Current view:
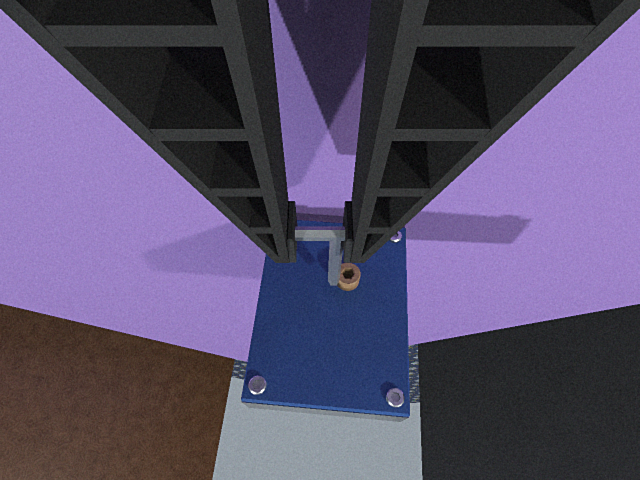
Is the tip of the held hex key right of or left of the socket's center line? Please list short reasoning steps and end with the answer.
Tip at (333, 281), socket at (348, 273)
Gap along the axis ≈ 1.4 mm
Pushed straight in, it lands at (333, 282)
Its miss has a component of 13.5 px left
Scale that way ≈ 2.48 px/mm
Offset = 13.5 / 2.48 = 5.4 mm
=> left
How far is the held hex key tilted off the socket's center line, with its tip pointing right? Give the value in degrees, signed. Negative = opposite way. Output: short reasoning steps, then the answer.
Tip at (333, 281)
30 mm back along its center line: (336, 245)
If it were straight, that would be at (336, 245)
The difference has a component of 0.0 px right
At about 3.01 px/mm, that's 0.0 / 3.01 = 0.0 mm
Its back end leans asin(0.0 / 30) = 0° that way
=> 0
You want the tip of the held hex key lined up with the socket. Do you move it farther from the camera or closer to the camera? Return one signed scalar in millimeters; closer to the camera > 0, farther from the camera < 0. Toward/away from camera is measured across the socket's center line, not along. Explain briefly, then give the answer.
Tip at (333, 281), socket at (348, 273)
Gap along the axis ≈ 1.4 mm
Pushed straight in, it lands at (333, 282)
Its miss has a component of 10.9 px closer to the camera
Scale that way ≈ 2.27 px/mm
Offset = 10.9 / 2.27 = 4.8 mm
=> -4.8
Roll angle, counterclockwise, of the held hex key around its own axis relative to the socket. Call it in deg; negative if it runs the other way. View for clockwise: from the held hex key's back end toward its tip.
5
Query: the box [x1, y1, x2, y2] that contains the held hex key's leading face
[328, 276, 339, 285]
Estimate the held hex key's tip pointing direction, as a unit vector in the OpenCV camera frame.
[0.00, 0.49, 0.87]
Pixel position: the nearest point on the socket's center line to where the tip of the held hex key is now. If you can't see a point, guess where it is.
(348, 271)
